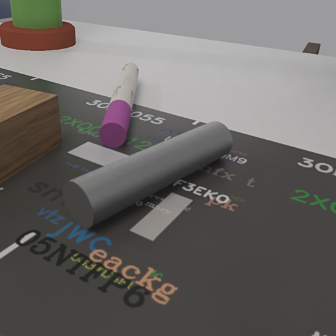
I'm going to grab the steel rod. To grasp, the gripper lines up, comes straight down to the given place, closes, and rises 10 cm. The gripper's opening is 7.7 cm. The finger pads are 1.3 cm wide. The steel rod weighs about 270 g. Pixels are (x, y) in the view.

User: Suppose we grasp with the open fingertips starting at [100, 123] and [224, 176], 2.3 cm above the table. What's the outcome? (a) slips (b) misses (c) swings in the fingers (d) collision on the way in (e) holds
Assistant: b
